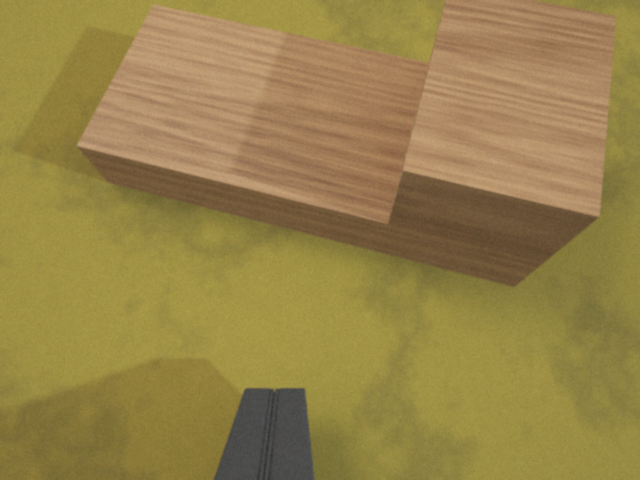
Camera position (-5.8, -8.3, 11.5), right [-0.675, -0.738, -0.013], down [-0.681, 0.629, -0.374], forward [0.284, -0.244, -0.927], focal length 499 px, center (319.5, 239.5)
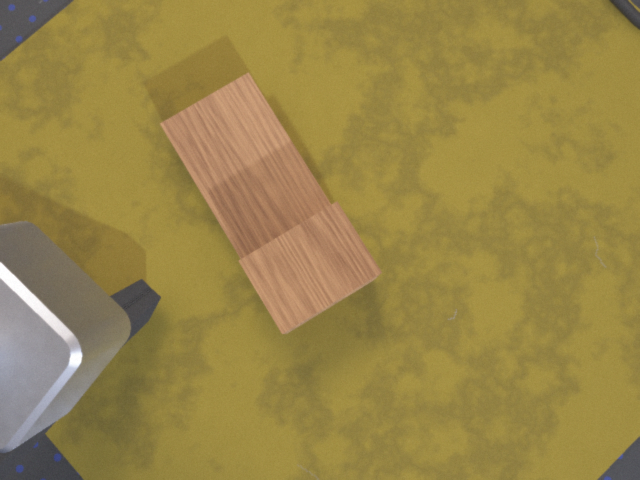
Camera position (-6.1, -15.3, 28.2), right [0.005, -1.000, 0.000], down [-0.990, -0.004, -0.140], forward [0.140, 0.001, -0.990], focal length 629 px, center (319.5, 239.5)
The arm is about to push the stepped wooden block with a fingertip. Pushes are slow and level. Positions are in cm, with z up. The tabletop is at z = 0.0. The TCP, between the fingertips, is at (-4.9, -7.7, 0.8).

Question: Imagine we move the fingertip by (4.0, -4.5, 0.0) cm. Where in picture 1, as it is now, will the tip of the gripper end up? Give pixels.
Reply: (309, 168)

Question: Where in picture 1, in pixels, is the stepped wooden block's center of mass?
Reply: (367, 135)

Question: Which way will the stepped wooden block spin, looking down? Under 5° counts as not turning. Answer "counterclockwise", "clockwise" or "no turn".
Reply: clockwise

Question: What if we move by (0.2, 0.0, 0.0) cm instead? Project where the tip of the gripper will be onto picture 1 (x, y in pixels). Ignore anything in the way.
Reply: (272, 420)

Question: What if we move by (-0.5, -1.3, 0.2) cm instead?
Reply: (341, 399)
